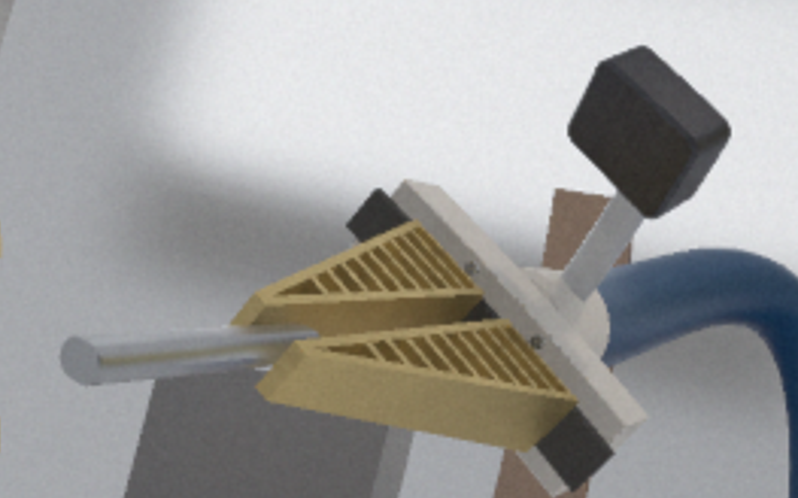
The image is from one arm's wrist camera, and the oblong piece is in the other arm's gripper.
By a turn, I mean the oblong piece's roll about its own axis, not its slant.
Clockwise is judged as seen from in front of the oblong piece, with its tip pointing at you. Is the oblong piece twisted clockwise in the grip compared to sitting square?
no
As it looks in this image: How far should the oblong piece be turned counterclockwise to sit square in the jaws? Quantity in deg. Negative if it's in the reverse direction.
-25.1
